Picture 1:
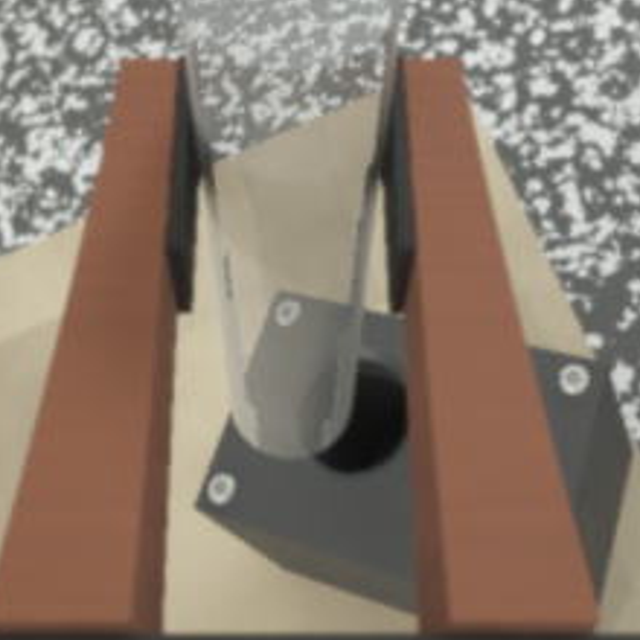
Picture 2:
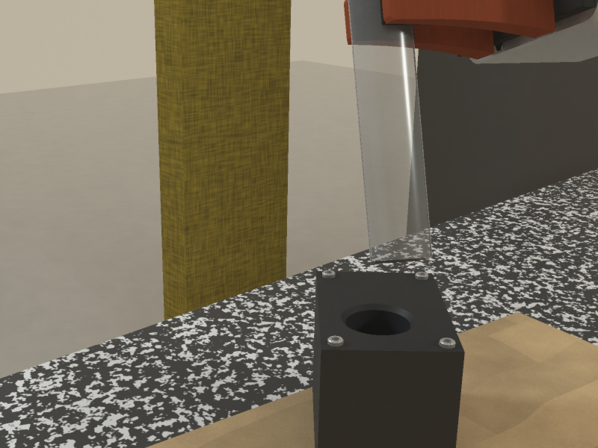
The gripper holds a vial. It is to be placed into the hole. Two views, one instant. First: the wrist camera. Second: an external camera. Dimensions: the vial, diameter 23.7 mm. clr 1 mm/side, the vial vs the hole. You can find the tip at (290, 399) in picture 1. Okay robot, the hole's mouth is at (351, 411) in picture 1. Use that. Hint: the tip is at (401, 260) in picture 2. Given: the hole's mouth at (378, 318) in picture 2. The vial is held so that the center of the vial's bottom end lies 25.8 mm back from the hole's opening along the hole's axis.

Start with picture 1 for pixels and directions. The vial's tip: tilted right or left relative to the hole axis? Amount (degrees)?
19° left

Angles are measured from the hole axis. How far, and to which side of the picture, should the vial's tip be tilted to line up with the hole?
19° to the right

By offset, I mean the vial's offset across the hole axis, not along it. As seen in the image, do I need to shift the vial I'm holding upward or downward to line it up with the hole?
upward
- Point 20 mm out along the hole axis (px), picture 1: (323, 378)
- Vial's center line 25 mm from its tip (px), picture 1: (290, 351)
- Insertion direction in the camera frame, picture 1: [0.33, 0.54, 0.78]
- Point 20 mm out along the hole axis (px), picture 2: (380, 271)
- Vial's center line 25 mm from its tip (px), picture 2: (395, 195)
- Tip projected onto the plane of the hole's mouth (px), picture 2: (397, 321)
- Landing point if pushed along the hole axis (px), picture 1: (330, 441)
